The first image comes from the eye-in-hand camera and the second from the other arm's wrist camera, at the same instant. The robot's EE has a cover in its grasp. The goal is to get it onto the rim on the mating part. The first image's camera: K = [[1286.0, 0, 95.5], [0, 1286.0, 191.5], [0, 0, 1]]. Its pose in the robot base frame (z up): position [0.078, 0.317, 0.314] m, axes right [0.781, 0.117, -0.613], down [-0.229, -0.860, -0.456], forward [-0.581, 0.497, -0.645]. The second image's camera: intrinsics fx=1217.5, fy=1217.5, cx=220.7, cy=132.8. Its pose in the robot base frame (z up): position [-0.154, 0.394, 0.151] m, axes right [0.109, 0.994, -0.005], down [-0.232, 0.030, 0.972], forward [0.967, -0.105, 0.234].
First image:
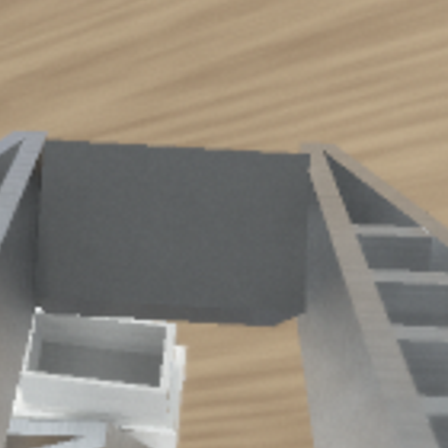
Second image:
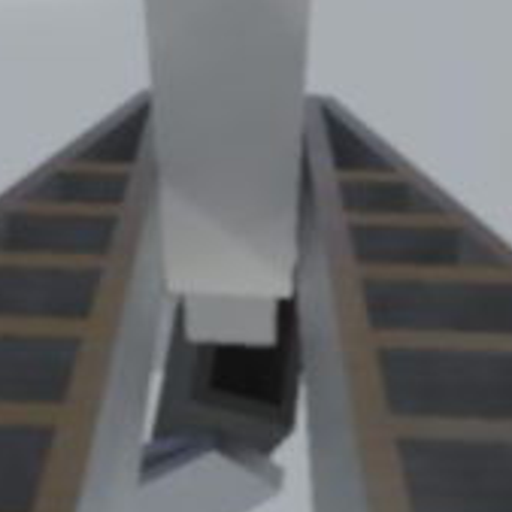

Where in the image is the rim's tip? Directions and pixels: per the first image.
(97, 348)

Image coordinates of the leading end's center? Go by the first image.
(161, 253)

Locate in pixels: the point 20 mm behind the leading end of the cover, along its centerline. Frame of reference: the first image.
(171, 229)

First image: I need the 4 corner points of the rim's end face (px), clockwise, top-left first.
(28, 305), (176, 323), (168, 393), (16, 374)

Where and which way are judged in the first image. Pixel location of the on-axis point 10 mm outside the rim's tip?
(94, 320)

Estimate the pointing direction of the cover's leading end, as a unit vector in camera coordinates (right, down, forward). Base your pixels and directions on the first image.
[0.01, 0.16, 0.99]

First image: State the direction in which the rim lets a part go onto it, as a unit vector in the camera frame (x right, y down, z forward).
[0.03, 0.46, 0.89]

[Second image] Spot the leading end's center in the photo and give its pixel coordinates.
(255, 330)

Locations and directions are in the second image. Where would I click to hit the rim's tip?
(235, 267)

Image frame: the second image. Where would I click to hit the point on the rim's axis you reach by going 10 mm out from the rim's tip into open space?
(235, 313)

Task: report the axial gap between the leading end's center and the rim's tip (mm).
26.9 mm

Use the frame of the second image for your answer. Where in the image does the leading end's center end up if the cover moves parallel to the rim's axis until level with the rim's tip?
(258, 214)

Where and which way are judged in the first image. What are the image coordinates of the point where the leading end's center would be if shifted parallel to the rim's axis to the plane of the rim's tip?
(158, 339)

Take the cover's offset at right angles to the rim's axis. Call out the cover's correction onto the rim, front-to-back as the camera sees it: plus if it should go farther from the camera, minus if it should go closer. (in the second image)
-7.5 mm

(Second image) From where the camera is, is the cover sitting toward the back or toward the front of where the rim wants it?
back

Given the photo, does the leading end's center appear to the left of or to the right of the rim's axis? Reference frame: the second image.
right

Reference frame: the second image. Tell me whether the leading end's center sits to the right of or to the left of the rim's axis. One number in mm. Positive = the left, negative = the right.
-2.5

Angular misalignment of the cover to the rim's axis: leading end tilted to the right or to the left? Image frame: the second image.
right

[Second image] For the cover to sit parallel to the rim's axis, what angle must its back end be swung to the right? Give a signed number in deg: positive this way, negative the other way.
17

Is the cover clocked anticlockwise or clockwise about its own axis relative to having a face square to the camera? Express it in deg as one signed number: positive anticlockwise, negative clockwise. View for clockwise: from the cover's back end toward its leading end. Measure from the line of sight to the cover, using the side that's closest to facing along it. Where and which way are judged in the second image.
-25

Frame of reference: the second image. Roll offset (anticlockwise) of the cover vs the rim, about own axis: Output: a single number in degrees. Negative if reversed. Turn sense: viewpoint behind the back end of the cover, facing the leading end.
4

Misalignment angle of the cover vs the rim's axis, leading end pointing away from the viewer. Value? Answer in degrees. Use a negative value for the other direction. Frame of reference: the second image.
-5
